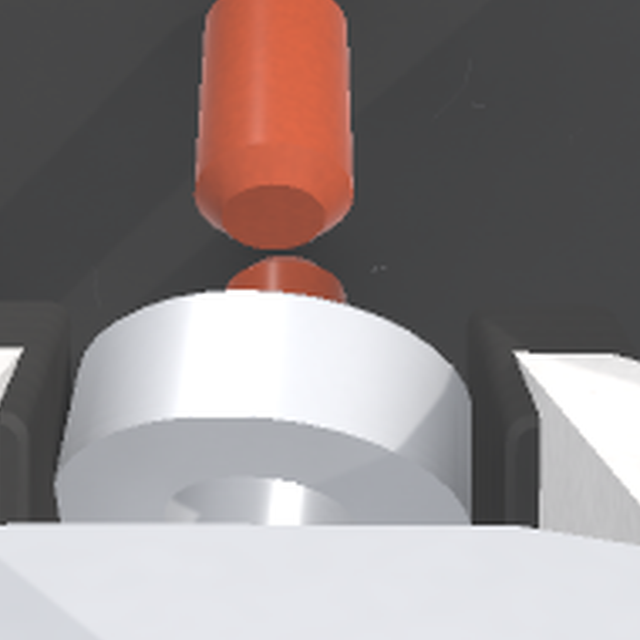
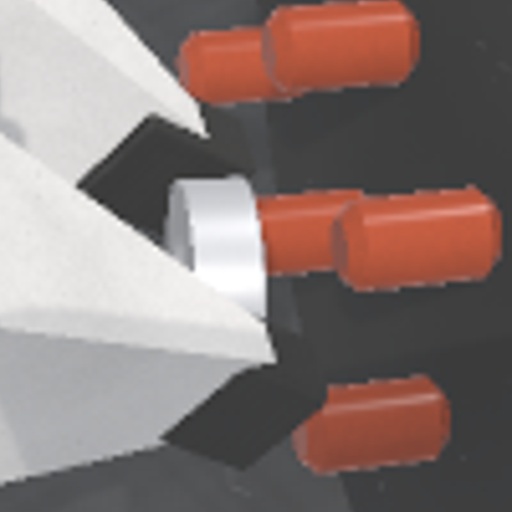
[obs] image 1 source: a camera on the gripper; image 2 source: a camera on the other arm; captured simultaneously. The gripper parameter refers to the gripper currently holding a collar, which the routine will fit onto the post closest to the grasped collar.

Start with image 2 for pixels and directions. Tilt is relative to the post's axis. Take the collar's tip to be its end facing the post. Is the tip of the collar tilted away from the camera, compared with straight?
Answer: No
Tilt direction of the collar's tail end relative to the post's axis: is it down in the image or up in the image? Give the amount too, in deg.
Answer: Up, 3°
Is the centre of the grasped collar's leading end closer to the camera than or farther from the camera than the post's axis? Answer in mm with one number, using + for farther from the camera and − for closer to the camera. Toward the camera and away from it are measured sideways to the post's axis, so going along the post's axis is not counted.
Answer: 3.7
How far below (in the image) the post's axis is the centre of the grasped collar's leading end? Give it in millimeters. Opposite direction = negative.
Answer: 3.3
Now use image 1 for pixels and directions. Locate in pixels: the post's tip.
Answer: x=273, y=217
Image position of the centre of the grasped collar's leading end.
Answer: x=274, y=400
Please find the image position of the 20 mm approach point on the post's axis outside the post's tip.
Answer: x=270, y=494
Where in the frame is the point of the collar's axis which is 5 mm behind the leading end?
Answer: x=266, y=474
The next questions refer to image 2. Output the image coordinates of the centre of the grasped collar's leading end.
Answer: x=247, y=284
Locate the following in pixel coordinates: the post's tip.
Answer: x=339, y=247
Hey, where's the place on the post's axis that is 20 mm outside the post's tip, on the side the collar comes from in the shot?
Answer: x=180, y=263
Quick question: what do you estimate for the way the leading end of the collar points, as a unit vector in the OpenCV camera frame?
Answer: [1.00, -0.04, -0.01]
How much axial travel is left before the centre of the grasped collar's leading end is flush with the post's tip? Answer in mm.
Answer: 11.0 mm
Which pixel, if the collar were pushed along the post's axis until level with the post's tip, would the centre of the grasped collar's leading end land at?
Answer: x=333, y=275
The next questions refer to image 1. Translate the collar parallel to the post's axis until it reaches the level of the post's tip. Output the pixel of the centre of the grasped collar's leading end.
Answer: x=275, y=260
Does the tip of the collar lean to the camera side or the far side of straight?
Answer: It leans to the camera side, by 2°.
